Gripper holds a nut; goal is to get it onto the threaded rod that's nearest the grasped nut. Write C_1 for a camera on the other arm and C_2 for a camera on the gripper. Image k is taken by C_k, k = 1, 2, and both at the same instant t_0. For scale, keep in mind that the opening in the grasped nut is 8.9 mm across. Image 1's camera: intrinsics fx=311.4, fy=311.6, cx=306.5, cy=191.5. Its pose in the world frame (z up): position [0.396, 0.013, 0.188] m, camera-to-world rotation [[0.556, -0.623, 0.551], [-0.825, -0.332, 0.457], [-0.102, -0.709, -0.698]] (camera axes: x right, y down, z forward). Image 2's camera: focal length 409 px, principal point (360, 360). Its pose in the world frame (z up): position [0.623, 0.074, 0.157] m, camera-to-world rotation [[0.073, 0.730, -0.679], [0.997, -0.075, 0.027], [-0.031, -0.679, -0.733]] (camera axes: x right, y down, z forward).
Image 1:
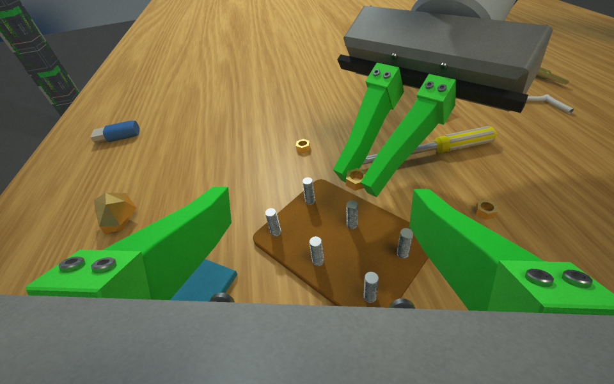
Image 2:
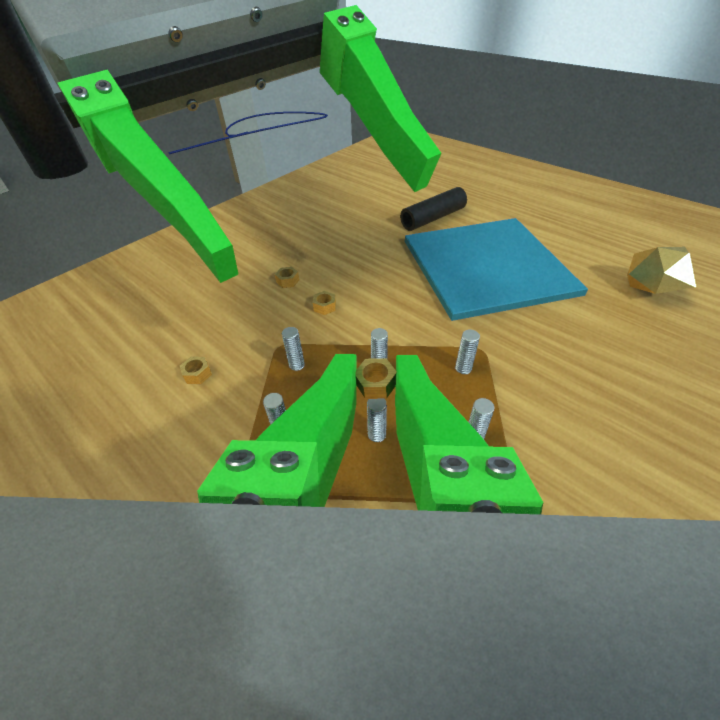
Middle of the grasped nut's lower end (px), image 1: (355, 183)
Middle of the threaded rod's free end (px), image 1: (352, 204)
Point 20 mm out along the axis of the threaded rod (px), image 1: (352, 182)
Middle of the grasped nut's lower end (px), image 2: (376, 384)
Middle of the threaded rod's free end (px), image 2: (376, 402)
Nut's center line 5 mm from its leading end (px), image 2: (375, 375)
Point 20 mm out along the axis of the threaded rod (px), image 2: (376, 369)
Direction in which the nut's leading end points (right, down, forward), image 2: [0.10, 0.68, 0.73]
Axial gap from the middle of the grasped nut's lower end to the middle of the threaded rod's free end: 16.5 mm
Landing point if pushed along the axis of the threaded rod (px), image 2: (376, 412)
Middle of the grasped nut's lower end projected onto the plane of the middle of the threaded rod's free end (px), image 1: (355, 200)
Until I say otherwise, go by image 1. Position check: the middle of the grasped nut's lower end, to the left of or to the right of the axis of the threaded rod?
Right
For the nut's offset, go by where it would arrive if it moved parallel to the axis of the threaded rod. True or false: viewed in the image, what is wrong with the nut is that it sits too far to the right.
True
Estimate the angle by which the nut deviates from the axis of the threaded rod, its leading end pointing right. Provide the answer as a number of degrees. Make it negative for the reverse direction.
-3.3
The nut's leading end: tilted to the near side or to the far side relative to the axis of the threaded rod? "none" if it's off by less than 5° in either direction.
none
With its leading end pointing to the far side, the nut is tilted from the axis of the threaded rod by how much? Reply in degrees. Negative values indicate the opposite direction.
2.1
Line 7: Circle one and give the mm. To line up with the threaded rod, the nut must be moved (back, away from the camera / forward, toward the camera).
Forward, toward the camera, 3.6 mm
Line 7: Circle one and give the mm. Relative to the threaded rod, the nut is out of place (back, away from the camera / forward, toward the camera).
Back, away from the camera, 3.6 mm
